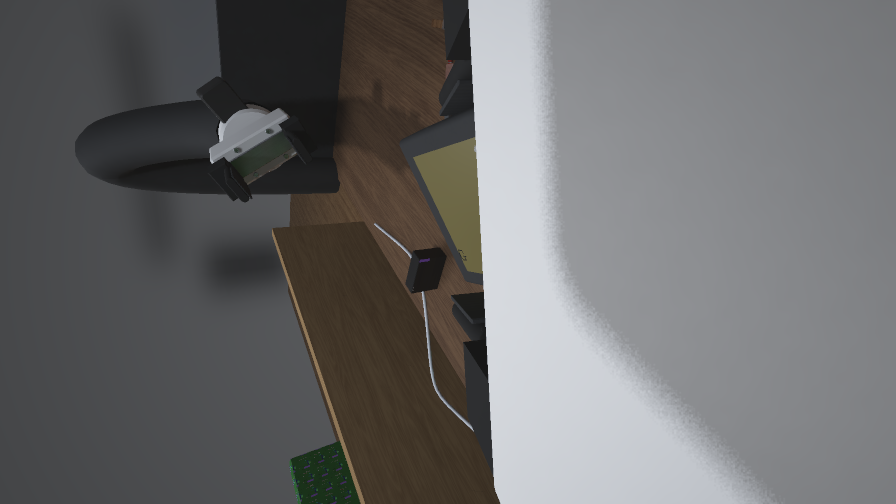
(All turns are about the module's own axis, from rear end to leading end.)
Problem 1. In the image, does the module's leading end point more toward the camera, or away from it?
Away
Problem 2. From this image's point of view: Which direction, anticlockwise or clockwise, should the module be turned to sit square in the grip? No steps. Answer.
Clockwise
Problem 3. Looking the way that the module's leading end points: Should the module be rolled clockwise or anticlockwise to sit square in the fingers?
Clockwise
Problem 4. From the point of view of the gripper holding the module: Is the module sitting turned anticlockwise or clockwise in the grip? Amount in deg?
Anticlockwise, 25.0°
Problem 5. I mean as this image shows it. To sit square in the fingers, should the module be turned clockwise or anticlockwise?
Clockwise
